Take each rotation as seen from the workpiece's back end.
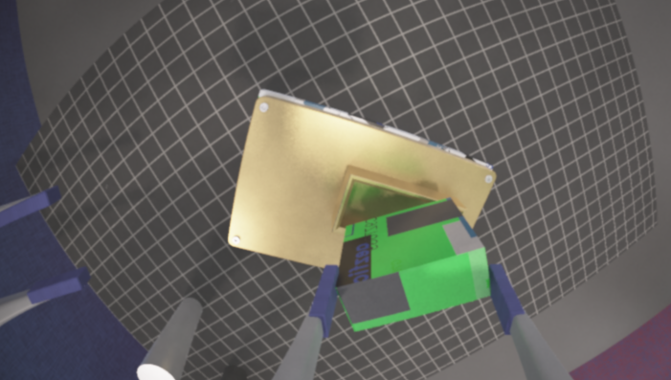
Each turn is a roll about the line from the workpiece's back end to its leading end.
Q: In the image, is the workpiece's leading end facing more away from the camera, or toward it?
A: away
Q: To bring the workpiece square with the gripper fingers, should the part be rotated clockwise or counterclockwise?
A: clockwise
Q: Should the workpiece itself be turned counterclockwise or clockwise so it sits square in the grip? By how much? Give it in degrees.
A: clockwise, 15°
